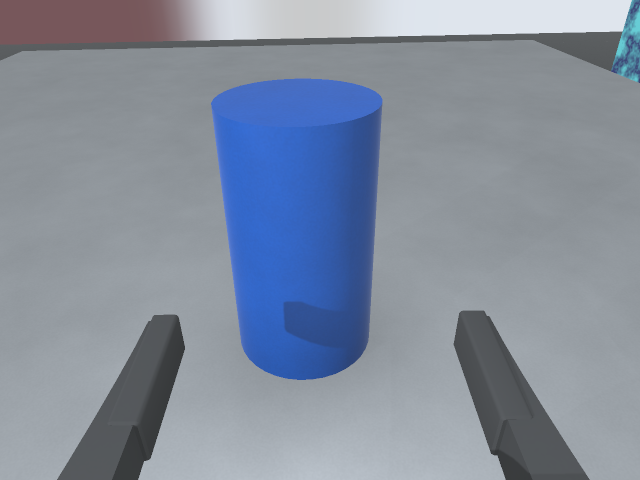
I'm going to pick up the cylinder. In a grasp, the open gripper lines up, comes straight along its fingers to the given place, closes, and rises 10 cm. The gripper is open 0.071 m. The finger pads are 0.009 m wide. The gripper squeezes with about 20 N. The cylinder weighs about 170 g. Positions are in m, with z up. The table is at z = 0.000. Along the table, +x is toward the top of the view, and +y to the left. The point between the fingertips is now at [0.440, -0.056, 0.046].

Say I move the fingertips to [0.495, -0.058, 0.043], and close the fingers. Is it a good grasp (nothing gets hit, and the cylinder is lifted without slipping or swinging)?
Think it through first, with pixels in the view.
Open fingertips: [225, 232] and [423, 229]
Their height above the table: 0.043 m
Way in: clear.
The fingers overlap it by 0.030 m from their tips.
Width at the pads: 0.049 m
Once gripped, the pads press on it head-on.
Weight: about 170 g
Center of mass: [301, 231]
The pads can hold that.
Answer: Yes.

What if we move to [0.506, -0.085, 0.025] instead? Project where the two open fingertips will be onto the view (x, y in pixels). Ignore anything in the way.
[303, 256] and [482, 254]

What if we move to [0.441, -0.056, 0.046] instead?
[183, 329] and [454, 325]
